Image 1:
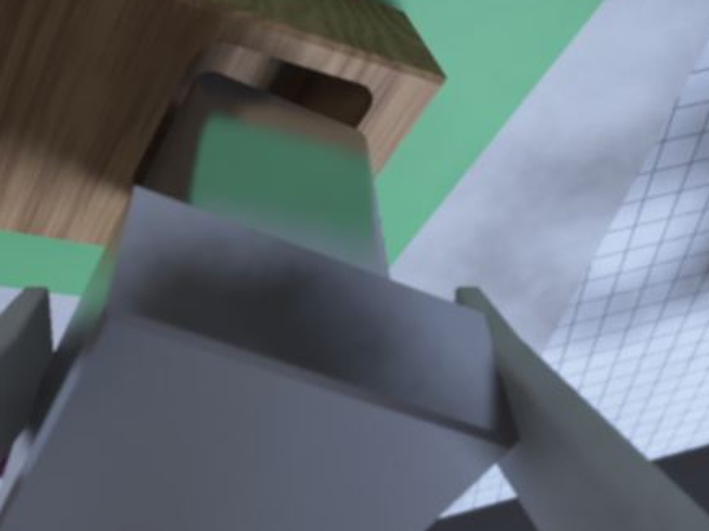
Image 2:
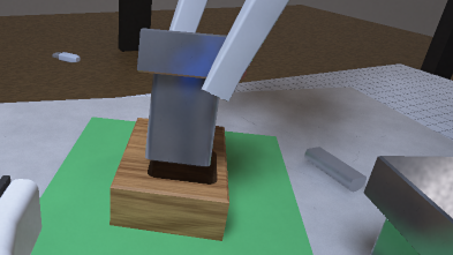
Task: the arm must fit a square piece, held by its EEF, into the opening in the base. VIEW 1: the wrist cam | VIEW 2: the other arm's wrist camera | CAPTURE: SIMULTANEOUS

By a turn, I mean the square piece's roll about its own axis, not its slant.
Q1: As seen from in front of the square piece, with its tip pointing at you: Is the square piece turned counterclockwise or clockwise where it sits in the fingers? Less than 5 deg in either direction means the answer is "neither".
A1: counterclockwise
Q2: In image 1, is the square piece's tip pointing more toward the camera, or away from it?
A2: away
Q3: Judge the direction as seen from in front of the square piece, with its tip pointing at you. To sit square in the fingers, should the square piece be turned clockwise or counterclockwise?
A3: clockwise
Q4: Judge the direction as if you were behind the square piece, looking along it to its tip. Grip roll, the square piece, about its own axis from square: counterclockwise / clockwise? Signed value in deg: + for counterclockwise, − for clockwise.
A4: -26
